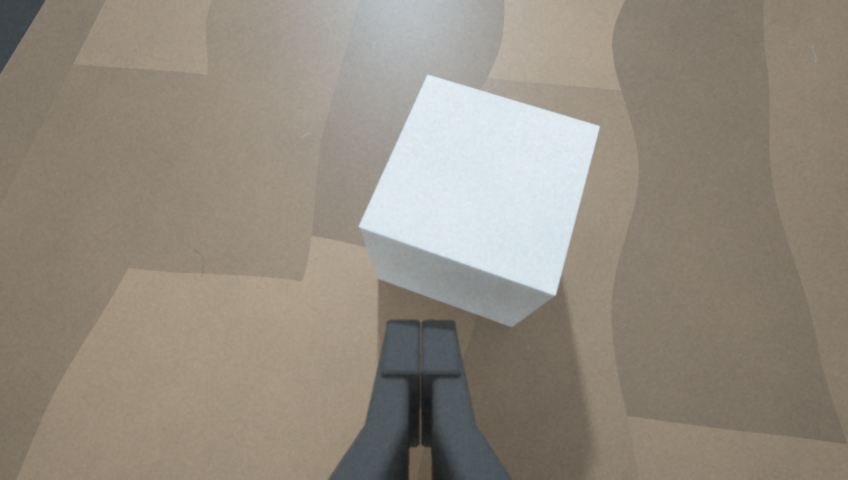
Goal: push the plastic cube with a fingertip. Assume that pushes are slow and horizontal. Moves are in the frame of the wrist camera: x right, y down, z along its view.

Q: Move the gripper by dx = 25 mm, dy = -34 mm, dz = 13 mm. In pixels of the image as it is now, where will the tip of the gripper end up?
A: (511, 222)

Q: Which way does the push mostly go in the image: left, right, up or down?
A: up

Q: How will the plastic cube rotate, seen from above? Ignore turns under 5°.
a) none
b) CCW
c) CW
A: b

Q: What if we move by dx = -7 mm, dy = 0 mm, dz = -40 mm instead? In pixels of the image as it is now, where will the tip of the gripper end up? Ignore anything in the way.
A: (371, 428)

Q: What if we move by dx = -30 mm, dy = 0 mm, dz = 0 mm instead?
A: (298, 356)

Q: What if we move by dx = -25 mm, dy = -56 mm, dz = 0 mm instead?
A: (321, 131)

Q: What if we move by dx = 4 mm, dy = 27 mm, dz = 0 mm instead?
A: (437, 463)

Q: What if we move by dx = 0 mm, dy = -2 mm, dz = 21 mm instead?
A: (421, 330)
